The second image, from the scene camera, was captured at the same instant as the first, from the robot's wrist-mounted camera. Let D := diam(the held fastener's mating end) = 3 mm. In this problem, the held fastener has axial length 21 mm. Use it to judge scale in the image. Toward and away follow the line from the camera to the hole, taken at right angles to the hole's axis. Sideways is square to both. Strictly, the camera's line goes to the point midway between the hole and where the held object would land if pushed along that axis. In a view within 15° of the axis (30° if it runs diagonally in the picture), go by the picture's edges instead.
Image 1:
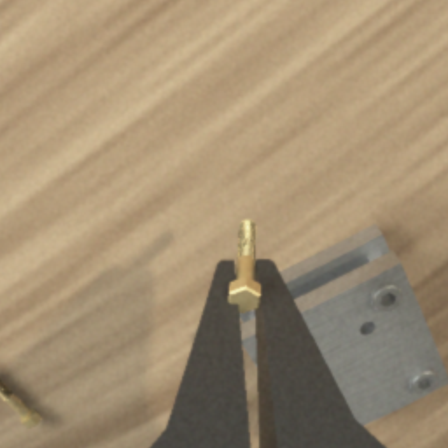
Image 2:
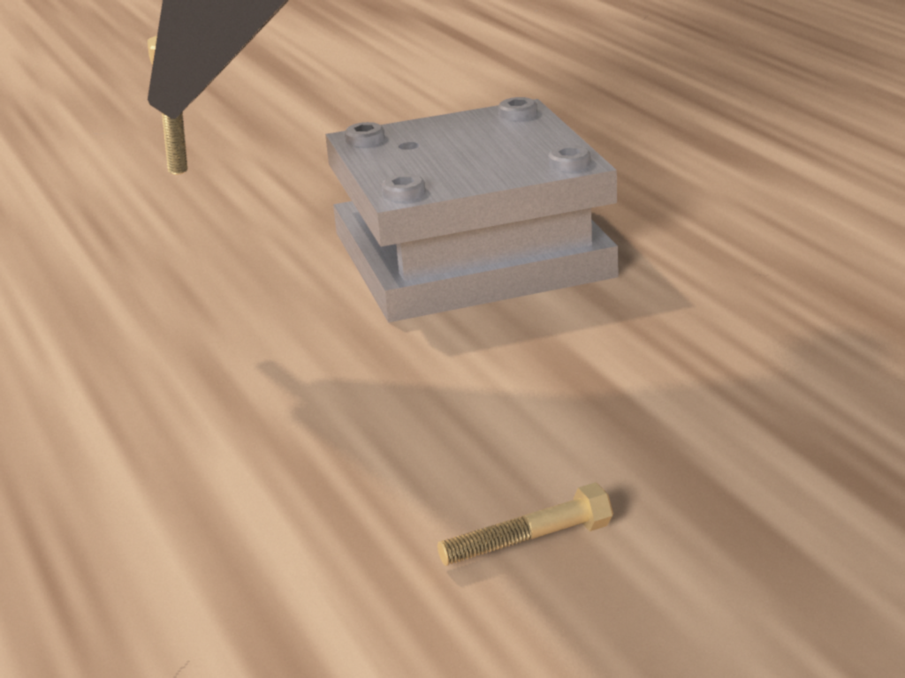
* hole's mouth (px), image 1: [367, 328]
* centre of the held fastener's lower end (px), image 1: [247, 225]
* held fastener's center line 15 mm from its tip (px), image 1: [245, 277]
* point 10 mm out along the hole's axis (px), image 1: [381, 356]
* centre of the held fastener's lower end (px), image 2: [177, 169]
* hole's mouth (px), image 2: [408, 145]
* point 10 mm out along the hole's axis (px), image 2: [403, 86]
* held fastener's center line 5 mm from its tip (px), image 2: [175, 140]
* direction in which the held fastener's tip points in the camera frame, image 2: [-0.03, 0.79, 0.61]
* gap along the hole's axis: 7 mm
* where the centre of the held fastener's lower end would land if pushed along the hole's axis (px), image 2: [184, 211]
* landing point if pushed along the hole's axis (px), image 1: [243, 210]

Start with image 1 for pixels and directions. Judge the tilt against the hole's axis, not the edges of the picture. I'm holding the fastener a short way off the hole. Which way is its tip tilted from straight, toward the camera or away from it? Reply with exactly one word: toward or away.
toward

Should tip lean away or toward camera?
away

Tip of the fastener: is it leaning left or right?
Right.

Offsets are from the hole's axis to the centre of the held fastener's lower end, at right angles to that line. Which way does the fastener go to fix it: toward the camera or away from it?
Away from the camera, 37 mm.

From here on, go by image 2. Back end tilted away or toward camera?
toward

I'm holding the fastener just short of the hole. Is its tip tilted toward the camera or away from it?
Away from the camera.

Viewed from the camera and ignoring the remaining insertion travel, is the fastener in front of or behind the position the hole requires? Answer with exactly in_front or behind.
in_front

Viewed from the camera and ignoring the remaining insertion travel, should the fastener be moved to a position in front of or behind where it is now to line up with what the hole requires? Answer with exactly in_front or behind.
behind
